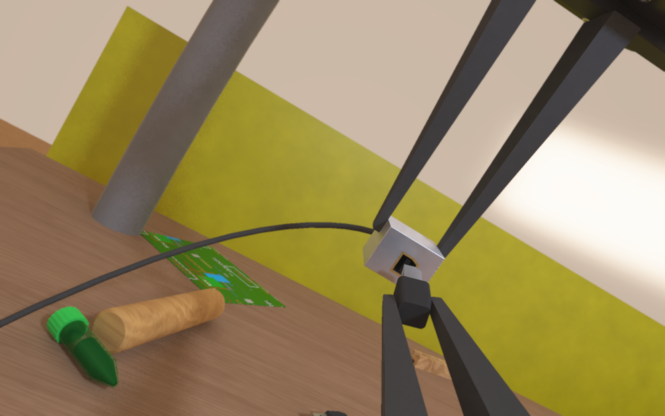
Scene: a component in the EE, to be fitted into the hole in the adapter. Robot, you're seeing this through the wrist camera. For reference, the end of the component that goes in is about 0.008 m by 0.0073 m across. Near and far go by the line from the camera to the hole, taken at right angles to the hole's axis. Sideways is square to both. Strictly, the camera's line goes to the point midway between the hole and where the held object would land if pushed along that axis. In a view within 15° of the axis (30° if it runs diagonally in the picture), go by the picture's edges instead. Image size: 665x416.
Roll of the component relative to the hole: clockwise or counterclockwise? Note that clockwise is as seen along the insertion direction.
counterclockwise
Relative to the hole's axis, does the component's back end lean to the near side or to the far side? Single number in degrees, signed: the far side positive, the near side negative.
3
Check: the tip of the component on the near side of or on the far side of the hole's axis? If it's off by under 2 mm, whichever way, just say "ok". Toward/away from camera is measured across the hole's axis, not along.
ok
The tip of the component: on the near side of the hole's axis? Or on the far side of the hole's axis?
far side
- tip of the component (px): (410, 274)
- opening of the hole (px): (405, 266)
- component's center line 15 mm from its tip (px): (411, 293)
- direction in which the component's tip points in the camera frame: [0.15, -0.32, 0.94]
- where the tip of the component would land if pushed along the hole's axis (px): (408, 268)
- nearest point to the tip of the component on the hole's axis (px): (407, 272)
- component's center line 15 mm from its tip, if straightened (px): (416, 290)
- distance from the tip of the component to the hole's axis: 2 mm
